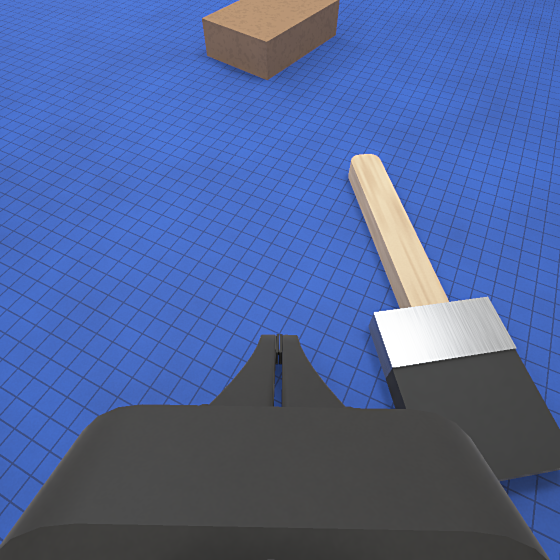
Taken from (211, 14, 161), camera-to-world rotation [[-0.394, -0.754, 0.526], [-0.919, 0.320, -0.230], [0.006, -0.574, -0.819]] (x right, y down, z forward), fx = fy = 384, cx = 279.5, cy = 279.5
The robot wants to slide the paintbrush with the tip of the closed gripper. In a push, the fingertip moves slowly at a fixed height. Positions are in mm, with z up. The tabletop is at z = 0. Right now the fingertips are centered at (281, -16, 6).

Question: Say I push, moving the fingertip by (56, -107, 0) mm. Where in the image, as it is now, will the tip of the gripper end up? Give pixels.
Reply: (408, 194)

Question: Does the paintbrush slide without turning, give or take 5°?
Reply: No

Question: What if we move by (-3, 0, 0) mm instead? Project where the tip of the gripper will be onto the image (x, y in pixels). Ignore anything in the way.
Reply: (282, 345)
